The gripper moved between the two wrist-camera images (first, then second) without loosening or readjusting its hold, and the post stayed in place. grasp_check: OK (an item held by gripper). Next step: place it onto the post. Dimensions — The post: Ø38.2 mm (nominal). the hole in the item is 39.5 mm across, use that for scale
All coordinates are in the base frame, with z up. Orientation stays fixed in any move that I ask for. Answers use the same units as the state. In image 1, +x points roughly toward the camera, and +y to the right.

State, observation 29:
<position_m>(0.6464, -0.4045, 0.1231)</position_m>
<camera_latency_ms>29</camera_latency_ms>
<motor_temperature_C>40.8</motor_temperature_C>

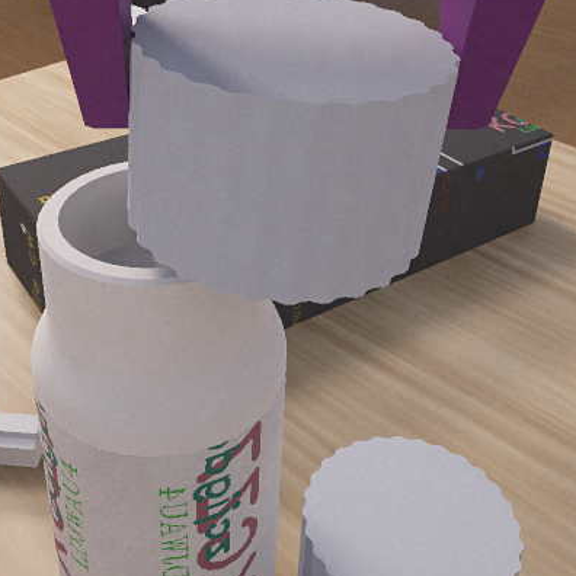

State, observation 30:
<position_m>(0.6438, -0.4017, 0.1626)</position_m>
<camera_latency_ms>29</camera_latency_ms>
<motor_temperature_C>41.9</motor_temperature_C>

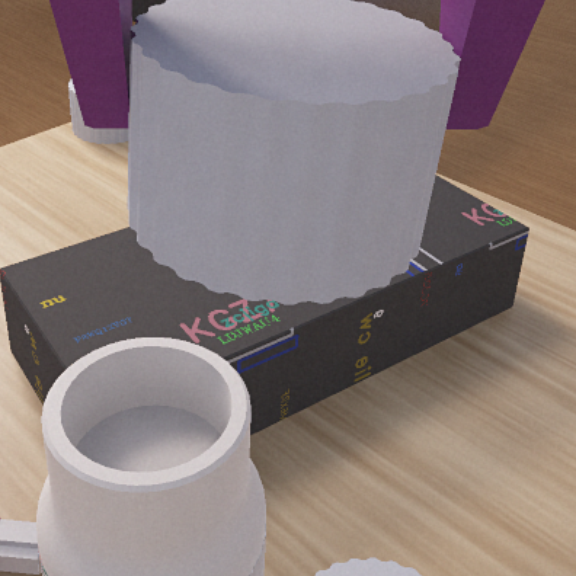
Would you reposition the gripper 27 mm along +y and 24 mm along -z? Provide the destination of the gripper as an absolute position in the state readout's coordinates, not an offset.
(0.6438, -0.3747, 0.1386)
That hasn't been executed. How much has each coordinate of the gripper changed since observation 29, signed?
(-0.0026, 0.0028, 0.0395)
